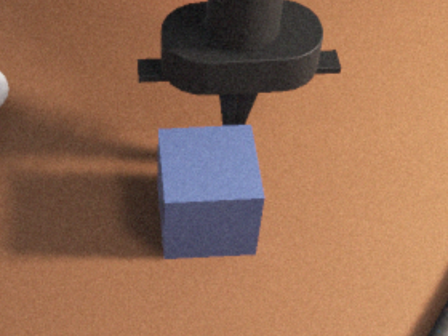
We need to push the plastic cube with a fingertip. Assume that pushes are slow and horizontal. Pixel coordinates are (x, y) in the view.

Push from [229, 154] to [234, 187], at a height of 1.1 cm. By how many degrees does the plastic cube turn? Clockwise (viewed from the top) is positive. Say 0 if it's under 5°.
14
